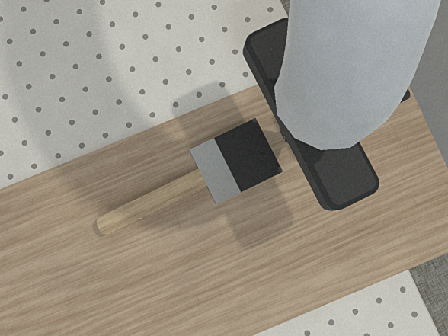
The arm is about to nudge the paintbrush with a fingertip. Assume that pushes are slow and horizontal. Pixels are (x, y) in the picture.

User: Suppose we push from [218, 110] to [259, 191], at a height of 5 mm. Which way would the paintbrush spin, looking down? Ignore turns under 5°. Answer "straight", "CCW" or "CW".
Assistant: CW
